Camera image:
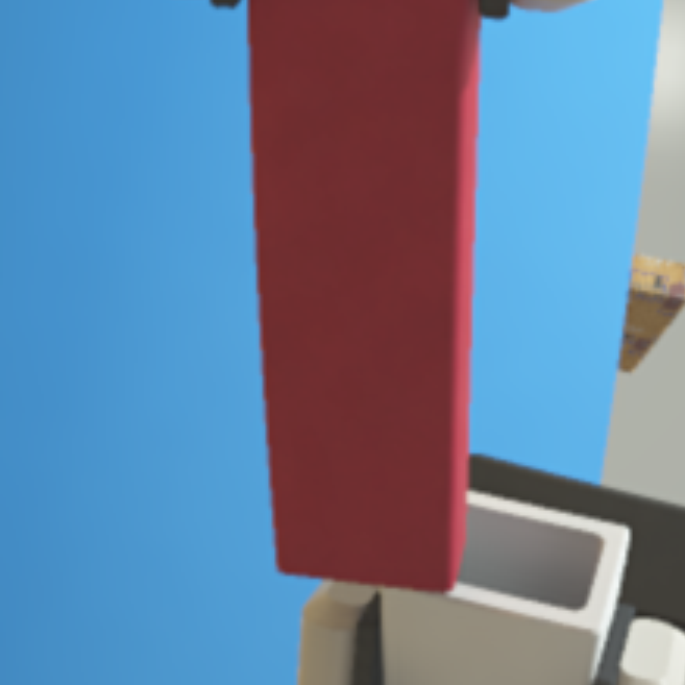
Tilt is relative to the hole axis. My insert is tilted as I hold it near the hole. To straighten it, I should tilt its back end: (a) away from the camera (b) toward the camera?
b
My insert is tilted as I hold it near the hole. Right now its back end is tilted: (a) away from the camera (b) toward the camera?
a
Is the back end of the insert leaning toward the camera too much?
No
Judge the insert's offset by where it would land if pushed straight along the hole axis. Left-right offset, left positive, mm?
13 mm
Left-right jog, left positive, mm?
-13 mm
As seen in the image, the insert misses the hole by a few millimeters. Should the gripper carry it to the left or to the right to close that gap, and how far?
To the right, 13 mm
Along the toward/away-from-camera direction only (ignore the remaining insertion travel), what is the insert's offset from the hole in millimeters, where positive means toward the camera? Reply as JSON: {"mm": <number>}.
{"mm": 2}
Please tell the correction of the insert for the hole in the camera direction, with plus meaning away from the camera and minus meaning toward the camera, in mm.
+2 mm
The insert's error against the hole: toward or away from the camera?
Toward
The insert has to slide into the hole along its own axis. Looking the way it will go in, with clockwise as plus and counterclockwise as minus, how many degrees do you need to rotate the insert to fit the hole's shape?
+9°
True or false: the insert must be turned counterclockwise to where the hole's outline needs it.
False
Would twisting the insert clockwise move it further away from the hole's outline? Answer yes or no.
No
